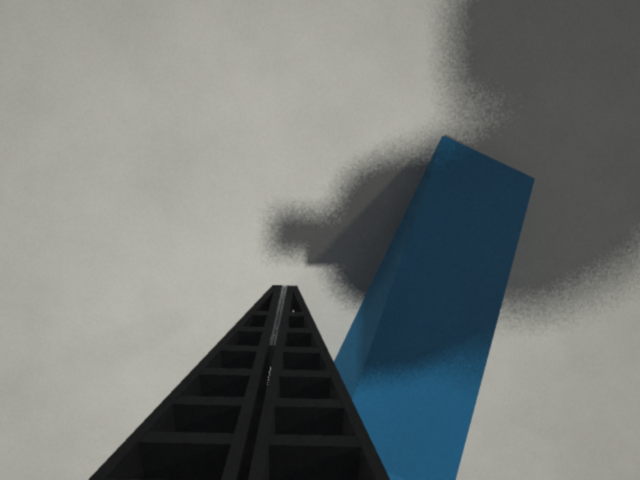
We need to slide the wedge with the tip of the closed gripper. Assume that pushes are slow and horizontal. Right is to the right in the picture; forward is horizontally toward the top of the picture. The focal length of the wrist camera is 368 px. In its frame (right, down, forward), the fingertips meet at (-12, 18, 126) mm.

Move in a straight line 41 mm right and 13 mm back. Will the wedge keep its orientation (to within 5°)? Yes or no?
Yes

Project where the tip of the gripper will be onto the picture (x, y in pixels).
(403, 330)

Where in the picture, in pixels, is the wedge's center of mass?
(418, 330)
